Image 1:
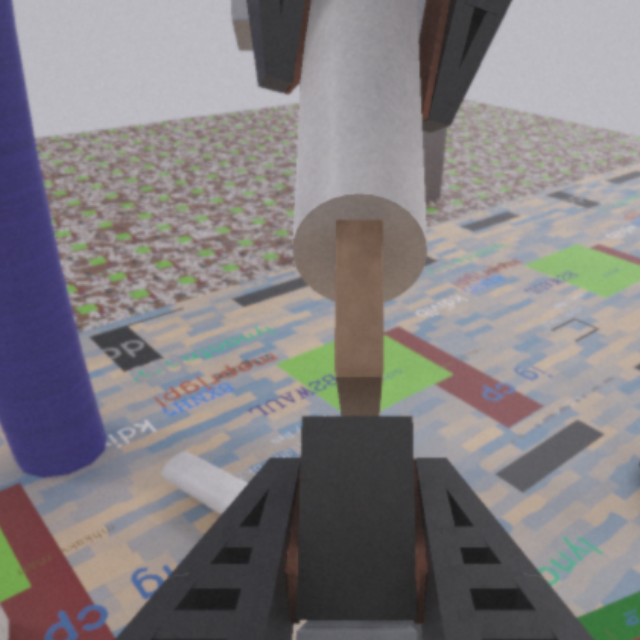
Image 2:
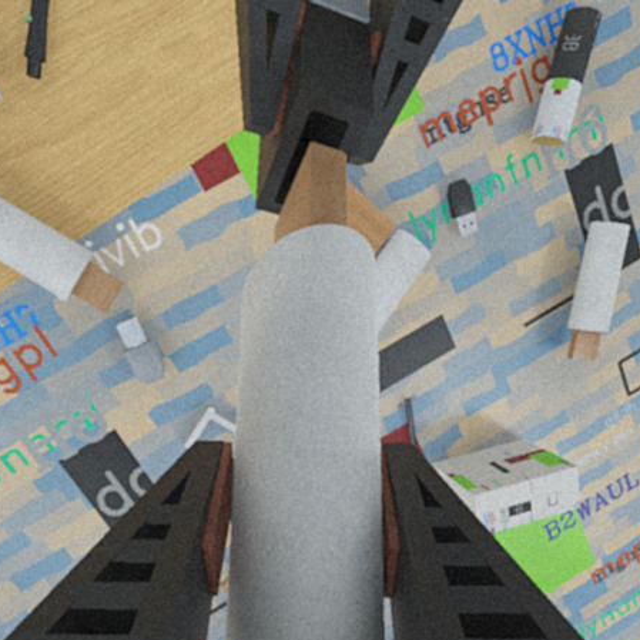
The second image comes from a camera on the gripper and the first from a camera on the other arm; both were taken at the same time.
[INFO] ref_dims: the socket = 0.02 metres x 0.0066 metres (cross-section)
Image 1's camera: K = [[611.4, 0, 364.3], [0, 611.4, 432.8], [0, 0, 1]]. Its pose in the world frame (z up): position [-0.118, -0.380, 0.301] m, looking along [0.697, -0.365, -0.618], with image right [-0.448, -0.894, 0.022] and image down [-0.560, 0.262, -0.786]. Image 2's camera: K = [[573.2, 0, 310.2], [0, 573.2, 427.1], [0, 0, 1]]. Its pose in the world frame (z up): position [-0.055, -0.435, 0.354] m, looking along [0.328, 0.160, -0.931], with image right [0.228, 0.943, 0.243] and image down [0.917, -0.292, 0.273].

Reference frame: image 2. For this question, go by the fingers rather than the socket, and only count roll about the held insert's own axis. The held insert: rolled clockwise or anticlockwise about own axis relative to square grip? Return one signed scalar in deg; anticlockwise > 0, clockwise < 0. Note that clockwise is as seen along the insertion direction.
-20

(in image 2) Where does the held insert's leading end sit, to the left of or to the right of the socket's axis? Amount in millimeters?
0.1 mm left
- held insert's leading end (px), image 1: (359, 399)
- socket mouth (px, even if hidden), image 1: (358, 441)
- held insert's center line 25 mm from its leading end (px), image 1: (360, 228)
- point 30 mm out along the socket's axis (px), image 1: (359, 233)
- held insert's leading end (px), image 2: (307, 190)
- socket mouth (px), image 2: (308, 165)
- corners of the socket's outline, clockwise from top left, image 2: (310, 109), (350, 122), (307, 211), (273, 202)
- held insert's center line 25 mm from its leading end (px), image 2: (305, 318)
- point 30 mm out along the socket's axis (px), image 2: (306, 314)
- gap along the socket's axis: 5.7 mm
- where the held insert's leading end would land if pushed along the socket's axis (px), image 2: (308, 165)
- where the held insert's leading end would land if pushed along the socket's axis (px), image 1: (359, 441)
